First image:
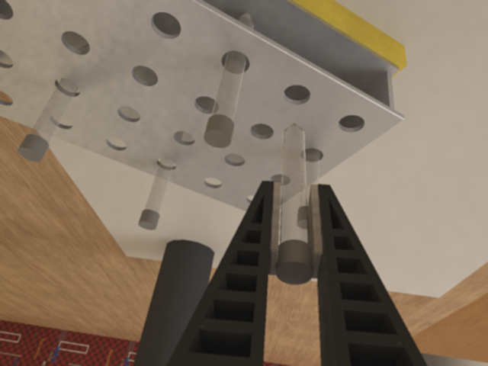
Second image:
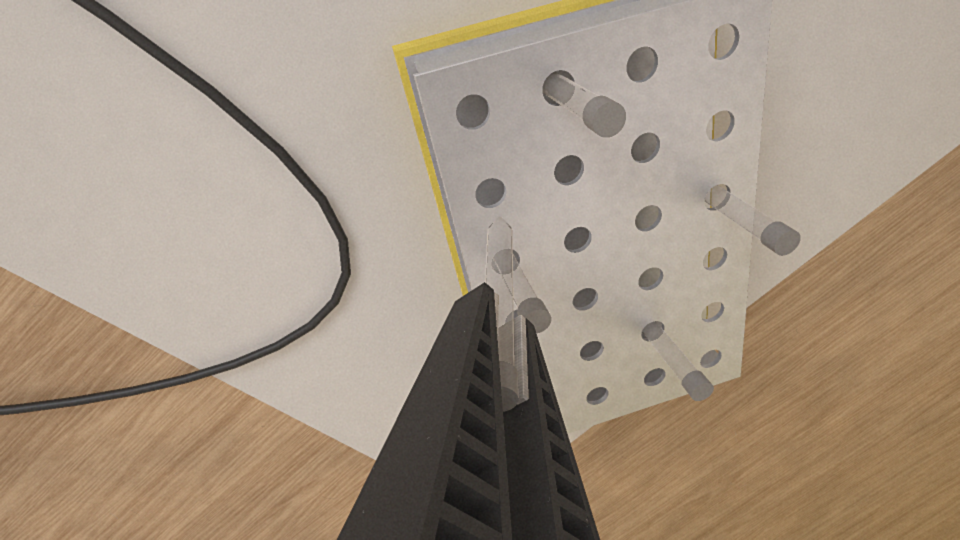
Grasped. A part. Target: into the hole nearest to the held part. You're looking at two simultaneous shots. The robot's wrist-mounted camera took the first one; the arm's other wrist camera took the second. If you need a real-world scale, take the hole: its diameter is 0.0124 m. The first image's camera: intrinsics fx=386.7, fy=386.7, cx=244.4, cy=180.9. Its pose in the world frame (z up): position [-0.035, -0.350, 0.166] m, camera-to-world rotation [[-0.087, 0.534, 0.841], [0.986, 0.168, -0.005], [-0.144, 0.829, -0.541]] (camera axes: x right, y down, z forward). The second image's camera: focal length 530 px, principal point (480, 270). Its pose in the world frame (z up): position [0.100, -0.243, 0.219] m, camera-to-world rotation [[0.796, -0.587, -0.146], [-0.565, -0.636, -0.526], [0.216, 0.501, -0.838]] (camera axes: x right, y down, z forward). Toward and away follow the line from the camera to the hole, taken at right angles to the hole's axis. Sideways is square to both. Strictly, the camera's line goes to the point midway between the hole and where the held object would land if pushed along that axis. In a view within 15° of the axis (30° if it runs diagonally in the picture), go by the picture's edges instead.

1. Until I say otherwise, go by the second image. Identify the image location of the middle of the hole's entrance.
(490, 193)
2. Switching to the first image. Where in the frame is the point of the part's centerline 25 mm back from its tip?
(293, 159)
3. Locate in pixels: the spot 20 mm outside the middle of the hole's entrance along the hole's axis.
(293, 127)
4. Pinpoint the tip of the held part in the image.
(293, 124)
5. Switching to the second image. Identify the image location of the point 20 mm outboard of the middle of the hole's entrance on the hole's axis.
(504, 214)
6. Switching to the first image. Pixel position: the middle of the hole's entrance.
(296, 95)
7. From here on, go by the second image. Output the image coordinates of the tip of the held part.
(500, 218)
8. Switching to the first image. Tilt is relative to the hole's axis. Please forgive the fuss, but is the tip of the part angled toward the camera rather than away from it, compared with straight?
No
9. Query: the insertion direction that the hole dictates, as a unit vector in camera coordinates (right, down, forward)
[0.14, -0.83, 0.54]
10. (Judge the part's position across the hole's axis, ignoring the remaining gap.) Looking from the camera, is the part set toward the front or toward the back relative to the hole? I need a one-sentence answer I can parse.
It is set toward the front.
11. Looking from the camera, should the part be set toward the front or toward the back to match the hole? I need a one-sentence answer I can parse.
It should be set toward the back.
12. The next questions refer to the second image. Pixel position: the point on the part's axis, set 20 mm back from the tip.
(499, 253)
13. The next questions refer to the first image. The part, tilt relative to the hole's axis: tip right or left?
left
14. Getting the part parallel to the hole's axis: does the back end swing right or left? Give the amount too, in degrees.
3.2° left
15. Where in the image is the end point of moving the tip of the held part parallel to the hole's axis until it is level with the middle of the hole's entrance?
(297, 91)
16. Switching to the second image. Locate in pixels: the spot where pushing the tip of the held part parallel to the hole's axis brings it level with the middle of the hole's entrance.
(487, 197)
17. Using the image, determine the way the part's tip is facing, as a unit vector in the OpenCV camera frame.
[0.04, -0.64, 0.77]
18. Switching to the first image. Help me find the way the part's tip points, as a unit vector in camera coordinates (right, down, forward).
[0.09, -0.64, 0.76]
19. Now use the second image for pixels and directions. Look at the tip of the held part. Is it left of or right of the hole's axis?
left
